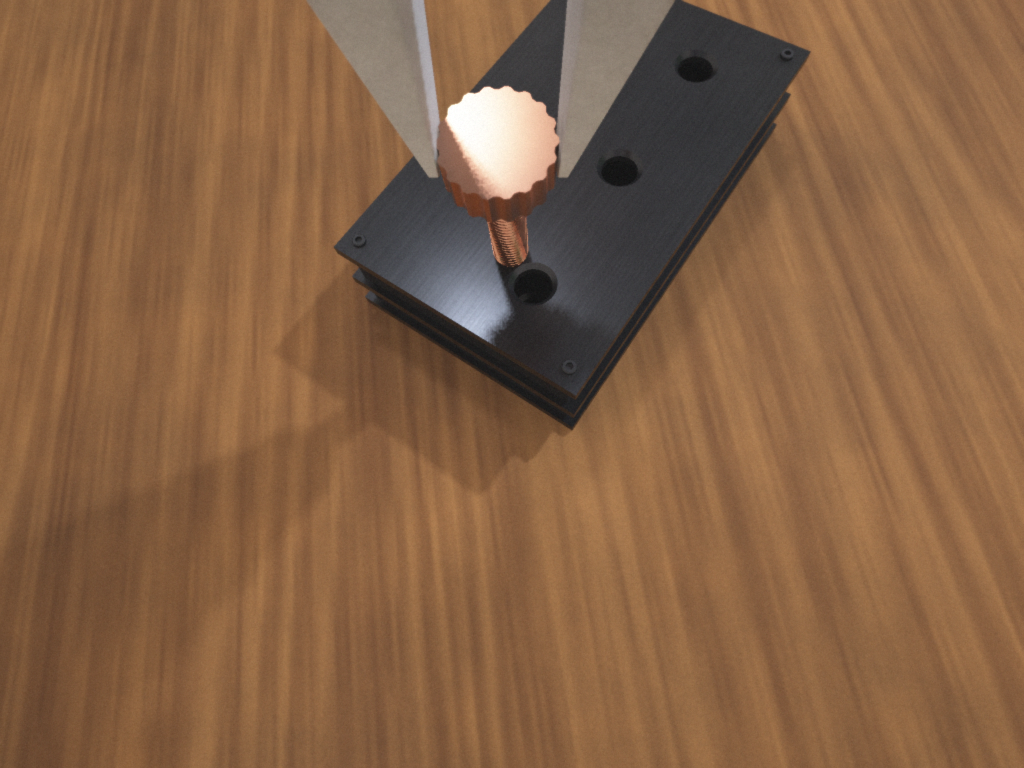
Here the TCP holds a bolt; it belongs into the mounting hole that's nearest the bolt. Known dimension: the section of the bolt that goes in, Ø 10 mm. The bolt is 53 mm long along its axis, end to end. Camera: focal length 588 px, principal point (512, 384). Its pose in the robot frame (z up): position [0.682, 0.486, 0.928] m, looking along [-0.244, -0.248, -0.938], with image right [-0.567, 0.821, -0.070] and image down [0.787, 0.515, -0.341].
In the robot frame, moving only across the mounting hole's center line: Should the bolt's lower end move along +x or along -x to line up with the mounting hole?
+x
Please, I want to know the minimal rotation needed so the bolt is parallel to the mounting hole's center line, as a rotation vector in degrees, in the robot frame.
[6, -7, 0]
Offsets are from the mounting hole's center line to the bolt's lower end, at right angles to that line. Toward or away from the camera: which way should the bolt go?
Toward the camera
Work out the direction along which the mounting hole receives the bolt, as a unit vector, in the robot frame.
[0.00, 0.00, -1.00]
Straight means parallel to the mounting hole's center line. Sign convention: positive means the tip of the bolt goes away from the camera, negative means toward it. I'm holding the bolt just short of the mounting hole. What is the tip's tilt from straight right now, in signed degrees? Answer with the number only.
10
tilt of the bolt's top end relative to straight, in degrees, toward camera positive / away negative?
+10°
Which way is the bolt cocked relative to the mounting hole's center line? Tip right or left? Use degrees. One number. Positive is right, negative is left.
0
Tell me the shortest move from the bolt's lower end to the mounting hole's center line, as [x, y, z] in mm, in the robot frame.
[4.9, 10.7, 0.0]
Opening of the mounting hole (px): (532, 283)
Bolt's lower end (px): (510, 250)
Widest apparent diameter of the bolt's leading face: 34 px
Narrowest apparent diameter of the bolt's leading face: 32 px
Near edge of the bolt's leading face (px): (512, 267)
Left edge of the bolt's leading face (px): (494, 252)
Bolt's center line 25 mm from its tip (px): (505, 209)
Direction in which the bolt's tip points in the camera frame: [0.05, 0.18, 0.98]
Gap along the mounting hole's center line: 0.9 mm
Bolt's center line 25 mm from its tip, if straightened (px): (503, 193)
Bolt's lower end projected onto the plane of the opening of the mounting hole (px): (511, 252)
